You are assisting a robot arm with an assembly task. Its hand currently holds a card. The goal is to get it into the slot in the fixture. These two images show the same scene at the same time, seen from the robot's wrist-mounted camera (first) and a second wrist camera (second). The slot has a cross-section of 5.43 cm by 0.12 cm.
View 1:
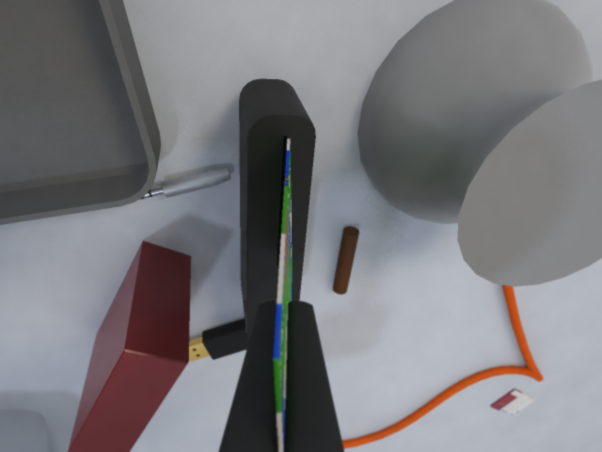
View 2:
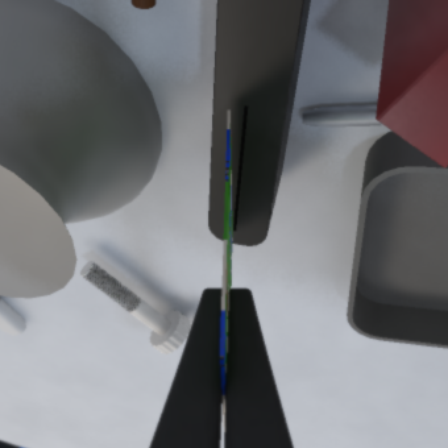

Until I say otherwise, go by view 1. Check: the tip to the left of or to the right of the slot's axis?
right

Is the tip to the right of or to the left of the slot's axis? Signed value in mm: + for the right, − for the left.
2.7

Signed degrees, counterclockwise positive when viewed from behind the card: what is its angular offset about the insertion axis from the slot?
+4

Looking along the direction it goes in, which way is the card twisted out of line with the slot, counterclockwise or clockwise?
It's twisted 4° counterclockwise out of line.

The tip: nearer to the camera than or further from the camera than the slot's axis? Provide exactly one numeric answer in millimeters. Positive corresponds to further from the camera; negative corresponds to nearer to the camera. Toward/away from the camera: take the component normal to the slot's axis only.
0.6

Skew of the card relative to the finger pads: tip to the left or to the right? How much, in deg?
0°

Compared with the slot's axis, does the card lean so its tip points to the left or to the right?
right

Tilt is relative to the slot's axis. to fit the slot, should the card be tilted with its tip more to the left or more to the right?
left

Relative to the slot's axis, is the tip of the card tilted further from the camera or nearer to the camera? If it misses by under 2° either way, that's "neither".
further

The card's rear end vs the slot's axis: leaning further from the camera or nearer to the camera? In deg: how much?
nearer, 3°
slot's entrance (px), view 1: [281, 206]
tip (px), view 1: [290, 209]
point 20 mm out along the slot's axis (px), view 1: [290, 240]
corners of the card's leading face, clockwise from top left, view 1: [287, 142], [290, 142], [292, 265], [289, 265]
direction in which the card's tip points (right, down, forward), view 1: [0.00, -0.57, 0.82]
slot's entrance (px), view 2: [239, 175]
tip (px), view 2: [230, 178]
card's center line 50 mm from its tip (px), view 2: [227, 298]
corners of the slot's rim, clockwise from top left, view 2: [243, 108], [247, 109], [236, 229], [233, 228]
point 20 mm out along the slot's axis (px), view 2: [227, 216]
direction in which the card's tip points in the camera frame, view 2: [0.02, -0.82, 0.58]
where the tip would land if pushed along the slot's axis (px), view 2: [231, 174]
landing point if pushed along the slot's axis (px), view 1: [288, 206]

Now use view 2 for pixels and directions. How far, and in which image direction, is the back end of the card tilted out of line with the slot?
11° to the right

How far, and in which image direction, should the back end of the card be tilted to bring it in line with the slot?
11° to the left

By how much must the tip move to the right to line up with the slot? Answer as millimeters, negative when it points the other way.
2.7
